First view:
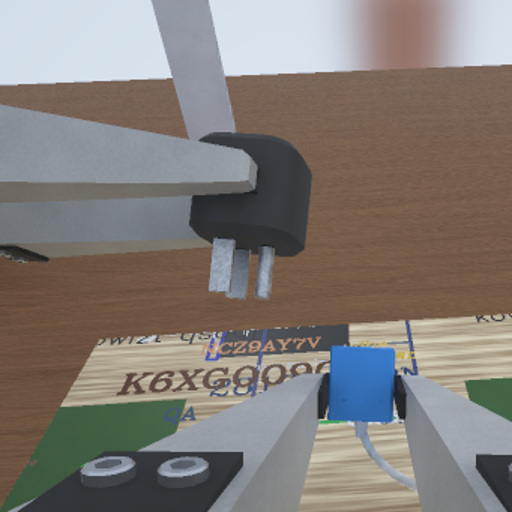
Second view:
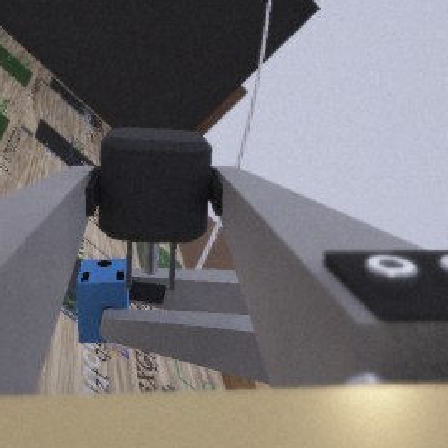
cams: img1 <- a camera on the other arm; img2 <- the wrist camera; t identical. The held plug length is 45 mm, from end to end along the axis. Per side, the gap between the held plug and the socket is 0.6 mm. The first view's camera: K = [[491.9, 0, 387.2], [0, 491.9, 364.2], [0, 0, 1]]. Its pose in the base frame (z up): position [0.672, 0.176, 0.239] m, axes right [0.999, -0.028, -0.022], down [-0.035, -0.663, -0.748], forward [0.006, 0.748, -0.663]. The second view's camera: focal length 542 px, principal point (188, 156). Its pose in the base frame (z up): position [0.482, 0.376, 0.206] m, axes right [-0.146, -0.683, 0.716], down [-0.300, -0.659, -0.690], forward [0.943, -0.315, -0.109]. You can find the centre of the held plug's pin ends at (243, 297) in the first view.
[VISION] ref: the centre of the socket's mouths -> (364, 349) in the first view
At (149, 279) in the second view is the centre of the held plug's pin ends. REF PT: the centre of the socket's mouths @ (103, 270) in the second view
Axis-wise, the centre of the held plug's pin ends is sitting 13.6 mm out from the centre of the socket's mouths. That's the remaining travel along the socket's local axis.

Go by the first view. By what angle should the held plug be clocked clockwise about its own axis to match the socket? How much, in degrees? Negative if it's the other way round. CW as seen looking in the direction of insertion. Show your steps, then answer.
Across its leading end, its midline runs from (218, 295) to (269, 299)
Matched to the socket, that would run from (218, 294) to (269, 299)
So it's rolled about 2° clockwise
Answer: -2

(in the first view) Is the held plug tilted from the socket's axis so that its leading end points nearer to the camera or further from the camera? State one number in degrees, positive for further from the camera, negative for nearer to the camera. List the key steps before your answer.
Leading end at (243, 297)
30 mm back along its center line: (253, 202)
If it were straight, that would be at (249, 203)
The difference has a component of 2.2 px nearer to the camera
At about 1.23 px/mm, that's 2.2 / 1.23 = 1.8 mm
Its tail end leans asin(1.8 / 30) = 3° that way, so its leading end points further from the camera
Answer: 3

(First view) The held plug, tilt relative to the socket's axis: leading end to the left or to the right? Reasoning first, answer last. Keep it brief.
Leading end at (243, 297)
30 mm back along its center line: (253, 202)
If it were straight, that would be at (249, 203)
The difference has a component of 5.0 px to the right
At about 3.28 px/mm, that's 5.0 / 3.28 = 1.5 mm
Its tail end leans asin(1.5 / 30) = 3° that way, so its leading end points to the left
Answer: Left

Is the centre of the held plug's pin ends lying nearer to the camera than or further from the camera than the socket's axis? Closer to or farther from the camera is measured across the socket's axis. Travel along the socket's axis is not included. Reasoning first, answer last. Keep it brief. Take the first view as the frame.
The first view: leading end at (243, 297), socket at (364, 349)
The second view: leading end at (149, 279), socket at (103, 270)
Let g be the gap along the axis, d the offset away from the first view's camera, and s the offset to the right in the first view
s ≈ -39.7 mm
In the first view it looks 14.6 mm out along the axis: 1.0 g - 0.08 d - 0.01 s = 14.6
In the second view it looks 14.0 mm across the axis (right is positive): -0.99 d - 0.15 s = 14.0
Solving: g = 13.6 mm, d = -8.1 mm
Answer: Nearer
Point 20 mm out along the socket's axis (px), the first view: (367, 291)
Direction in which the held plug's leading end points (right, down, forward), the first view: [-0.10, 0.99, 0.00]
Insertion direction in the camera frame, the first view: [-0.04, 1.00, -0.06]
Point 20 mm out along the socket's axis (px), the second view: (102, 219)
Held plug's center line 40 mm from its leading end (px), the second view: (156, 151)
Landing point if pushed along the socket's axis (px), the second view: (149, 319)
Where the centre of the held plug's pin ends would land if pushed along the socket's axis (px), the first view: (241, 340)

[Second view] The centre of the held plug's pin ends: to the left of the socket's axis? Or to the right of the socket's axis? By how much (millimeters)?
Right, 15.5 mm

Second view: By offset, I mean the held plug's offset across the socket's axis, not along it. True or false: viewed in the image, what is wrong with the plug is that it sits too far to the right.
True

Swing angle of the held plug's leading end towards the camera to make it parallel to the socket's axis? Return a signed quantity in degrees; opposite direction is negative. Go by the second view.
-4

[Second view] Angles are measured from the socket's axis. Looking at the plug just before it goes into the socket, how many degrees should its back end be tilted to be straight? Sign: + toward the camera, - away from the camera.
+4°
